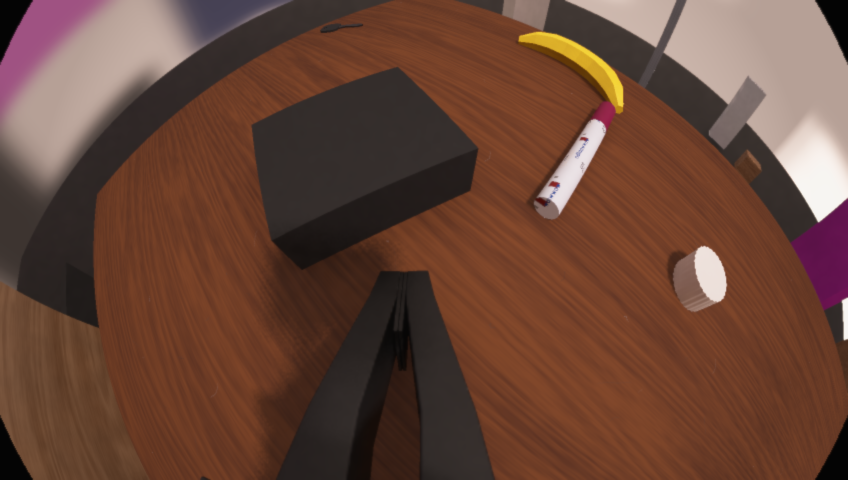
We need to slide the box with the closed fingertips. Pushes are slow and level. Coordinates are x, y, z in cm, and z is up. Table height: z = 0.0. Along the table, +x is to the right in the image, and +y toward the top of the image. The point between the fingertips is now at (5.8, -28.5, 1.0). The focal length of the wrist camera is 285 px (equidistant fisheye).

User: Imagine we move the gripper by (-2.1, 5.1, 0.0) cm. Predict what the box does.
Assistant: It slides along with almost no turn.

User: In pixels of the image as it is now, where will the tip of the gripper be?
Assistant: (369, 198)

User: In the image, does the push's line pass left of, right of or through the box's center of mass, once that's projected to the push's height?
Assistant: Through it
